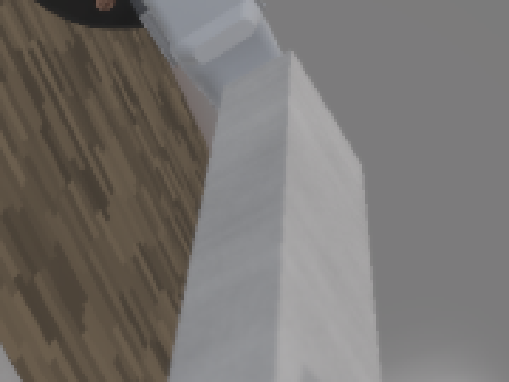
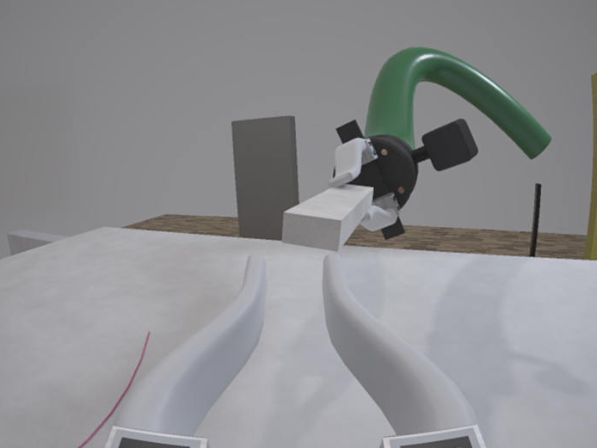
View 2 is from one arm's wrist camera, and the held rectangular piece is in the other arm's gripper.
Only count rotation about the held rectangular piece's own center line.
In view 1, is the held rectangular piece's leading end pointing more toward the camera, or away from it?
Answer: away
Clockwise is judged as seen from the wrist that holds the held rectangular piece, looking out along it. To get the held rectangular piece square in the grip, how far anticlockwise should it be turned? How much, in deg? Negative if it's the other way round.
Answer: -30
